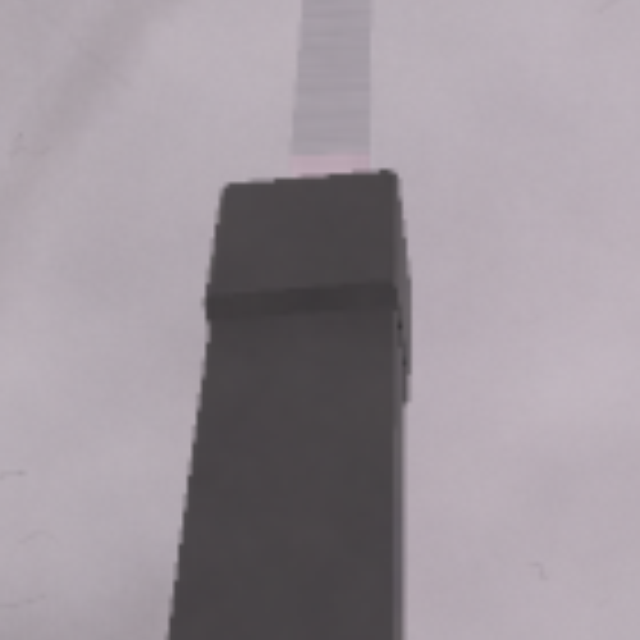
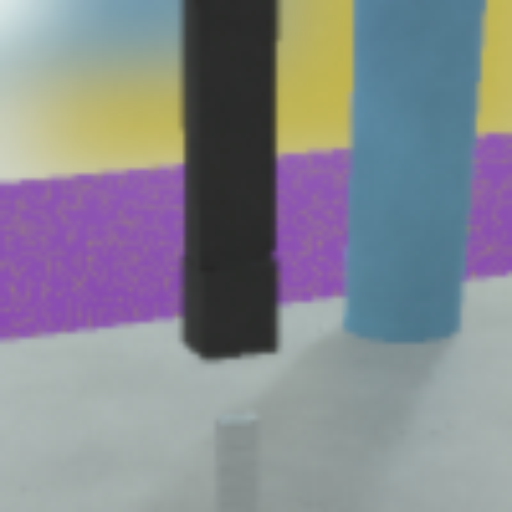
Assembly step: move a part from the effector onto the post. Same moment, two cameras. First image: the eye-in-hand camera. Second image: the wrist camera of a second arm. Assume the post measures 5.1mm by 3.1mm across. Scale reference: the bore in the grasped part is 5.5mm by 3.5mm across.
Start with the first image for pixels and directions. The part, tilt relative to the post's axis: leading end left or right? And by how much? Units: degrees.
Right, 1°
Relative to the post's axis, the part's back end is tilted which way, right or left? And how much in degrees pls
Left, 1°
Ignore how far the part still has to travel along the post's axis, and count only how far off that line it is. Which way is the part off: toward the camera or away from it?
Toward the camera, 1 mm.
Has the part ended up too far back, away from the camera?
No
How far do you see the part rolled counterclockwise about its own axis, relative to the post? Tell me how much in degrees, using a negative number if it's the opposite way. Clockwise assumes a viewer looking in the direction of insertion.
4
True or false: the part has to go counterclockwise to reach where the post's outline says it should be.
False.
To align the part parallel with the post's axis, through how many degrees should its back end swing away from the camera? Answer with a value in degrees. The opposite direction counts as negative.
-1
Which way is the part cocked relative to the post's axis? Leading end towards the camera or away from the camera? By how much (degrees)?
Towards, 1°
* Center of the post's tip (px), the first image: (331,175)
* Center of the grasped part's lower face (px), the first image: (317,234)
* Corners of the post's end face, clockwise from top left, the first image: (290,155), (370,152), (372,194), (292,196)
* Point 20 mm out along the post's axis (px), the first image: (325,357)
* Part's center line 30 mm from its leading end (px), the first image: (292,580)
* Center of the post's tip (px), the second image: (236,418)
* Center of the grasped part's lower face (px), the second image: (230,348)
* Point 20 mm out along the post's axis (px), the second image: (239,268)
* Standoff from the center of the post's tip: 9 mm
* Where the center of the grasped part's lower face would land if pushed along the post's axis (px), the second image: (229,415)
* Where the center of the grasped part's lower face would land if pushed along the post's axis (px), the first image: (320,156)
